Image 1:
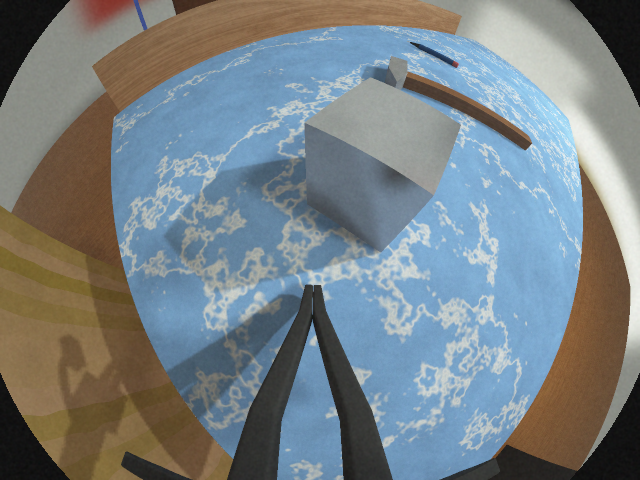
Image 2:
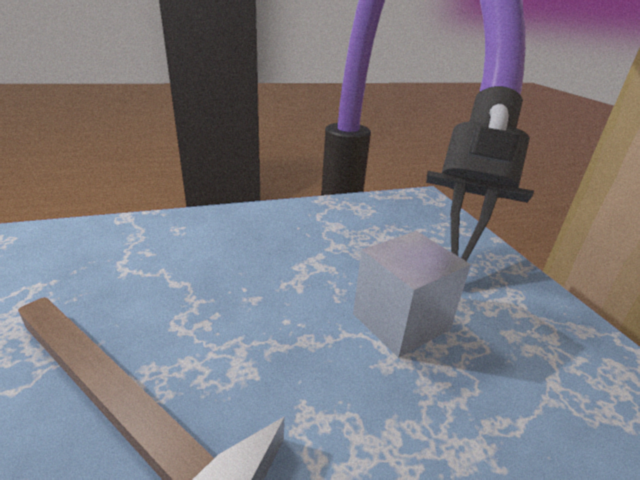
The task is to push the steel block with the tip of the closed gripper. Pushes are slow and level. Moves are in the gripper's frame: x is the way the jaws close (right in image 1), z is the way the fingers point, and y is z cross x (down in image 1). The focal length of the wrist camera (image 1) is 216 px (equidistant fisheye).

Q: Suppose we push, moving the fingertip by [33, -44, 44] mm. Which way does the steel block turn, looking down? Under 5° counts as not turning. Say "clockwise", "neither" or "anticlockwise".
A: neither
